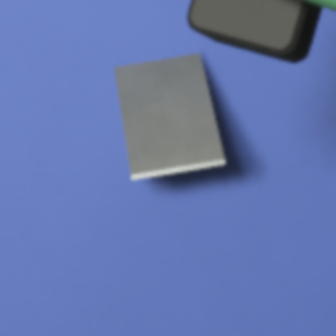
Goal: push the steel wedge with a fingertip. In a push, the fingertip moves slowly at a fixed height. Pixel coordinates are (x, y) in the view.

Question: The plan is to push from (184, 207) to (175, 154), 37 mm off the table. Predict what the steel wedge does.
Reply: It slides along with almost no turn.
